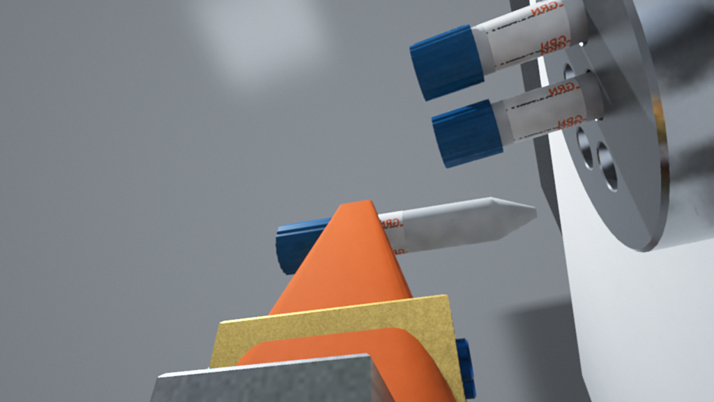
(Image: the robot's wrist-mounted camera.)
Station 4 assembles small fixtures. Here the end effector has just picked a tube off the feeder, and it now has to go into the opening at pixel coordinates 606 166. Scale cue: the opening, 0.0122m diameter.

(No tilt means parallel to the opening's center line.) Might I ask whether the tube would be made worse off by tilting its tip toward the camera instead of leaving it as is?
No
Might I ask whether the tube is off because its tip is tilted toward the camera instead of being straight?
No
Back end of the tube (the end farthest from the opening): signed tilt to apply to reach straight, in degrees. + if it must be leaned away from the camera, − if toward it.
7°
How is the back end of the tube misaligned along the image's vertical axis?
Tilted up
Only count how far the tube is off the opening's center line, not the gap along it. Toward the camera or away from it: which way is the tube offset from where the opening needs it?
Toward
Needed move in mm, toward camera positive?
-3 mm
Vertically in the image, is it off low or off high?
Low
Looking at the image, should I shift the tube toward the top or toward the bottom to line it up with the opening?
Shift it toward the top of the image.
